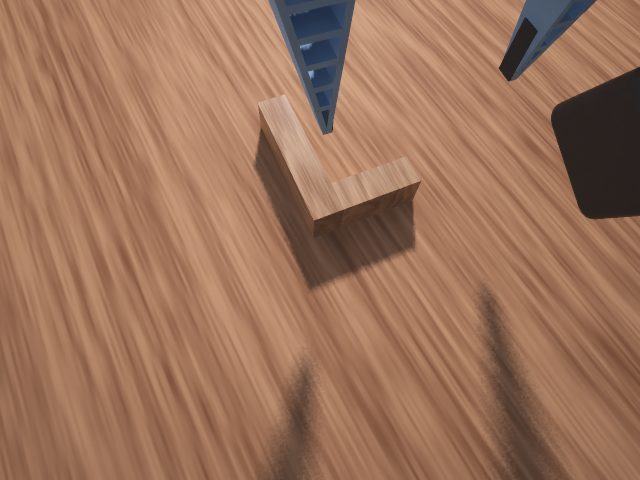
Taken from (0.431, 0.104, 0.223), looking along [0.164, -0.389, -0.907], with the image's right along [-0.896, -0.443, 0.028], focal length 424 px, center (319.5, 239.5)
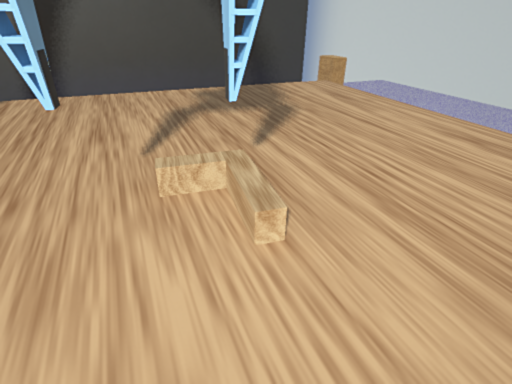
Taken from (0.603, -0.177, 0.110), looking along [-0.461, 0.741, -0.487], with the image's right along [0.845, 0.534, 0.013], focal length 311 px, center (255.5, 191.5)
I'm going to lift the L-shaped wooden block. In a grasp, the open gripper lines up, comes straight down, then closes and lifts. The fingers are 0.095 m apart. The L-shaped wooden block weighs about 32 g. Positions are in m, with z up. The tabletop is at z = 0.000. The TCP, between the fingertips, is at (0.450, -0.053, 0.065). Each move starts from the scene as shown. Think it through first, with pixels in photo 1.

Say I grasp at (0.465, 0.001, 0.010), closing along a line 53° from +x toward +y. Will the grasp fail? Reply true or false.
Open fingertips: (257, 259) and (407, 194)
Their height above the table: 0.010 m
Way in: a finger hits the L-shaped wooden block at (413, 183).
Answer: true

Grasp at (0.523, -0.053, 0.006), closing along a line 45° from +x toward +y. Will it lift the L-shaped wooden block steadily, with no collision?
Open fingertips: (216, 143) and (358, 108)
Their height above the table: 0.006 m
Way in: clear.
The fingers overlap it by 0.016 m from their tips.
Width at the pads: 0.017 m
Once gripped, the pads press on it head-on.
Weight: about 32 g
Center of mass: (324, 173), 0.047 m horizontally from the middle of where it's gripped
The pads can hold that.
Answer: Yes

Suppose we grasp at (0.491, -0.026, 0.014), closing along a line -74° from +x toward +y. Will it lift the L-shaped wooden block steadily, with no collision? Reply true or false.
Open fingertips: (299, 240) and (329, 107)
Their height above the table: 0.014 m
Way in: clear.
The fingers overlap it by 0.008 m from their tips.
Width at the pads: 0.041 m
Once gripped, the pads press on it about 5° from head-on.
Weight: about 32 g
Center of mass: (324, 173), 0.014 m horizontally from the middle of where it's gripped
The pads can hold that.
Answer: true
